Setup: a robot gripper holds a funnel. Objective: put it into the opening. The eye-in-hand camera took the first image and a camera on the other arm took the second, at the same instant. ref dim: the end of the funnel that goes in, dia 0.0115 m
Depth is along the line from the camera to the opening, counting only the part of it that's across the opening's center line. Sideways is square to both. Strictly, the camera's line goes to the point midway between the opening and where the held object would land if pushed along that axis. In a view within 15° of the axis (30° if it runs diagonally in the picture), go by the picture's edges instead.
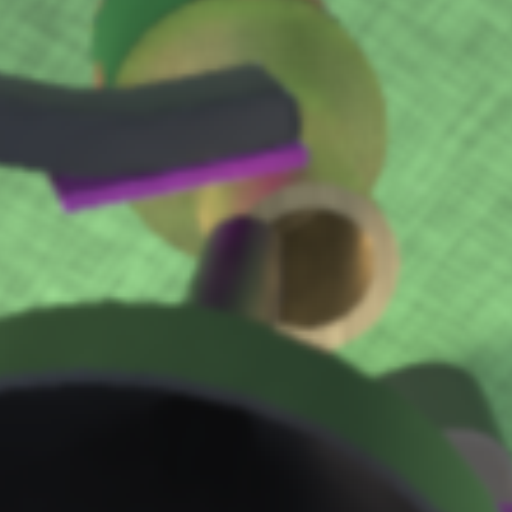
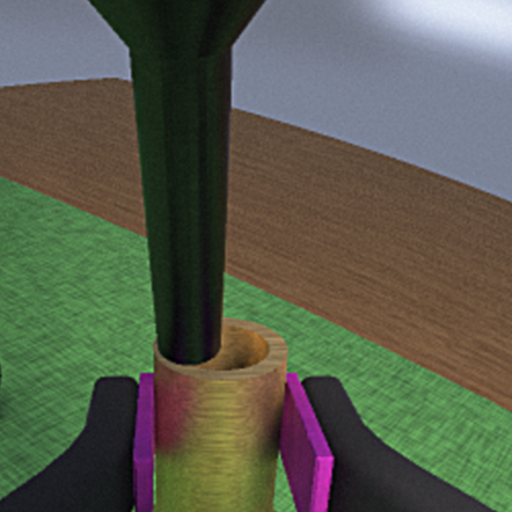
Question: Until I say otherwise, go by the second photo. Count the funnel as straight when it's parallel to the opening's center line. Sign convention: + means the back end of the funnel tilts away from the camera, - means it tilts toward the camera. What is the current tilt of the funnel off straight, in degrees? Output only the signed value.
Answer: -13
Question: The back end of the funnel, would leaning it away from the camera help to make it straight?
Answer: Yes
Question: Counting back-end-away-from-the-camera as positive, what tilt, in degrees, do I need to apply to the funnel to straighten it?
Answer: 13 degrees
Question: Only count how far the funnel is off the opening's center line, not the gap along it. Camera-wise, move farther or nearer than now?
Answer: Farther
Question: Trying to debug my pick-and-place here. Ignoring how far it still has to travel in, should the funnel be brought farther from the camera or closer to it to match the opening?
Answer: Farther
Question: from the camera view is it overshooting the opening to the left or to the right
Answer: to the left
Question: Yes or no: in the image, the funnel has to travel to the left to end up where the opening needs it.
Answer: No
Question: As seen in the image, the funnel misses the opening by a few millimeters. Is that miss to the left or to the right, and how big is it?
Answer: To the left, 4.7 mm
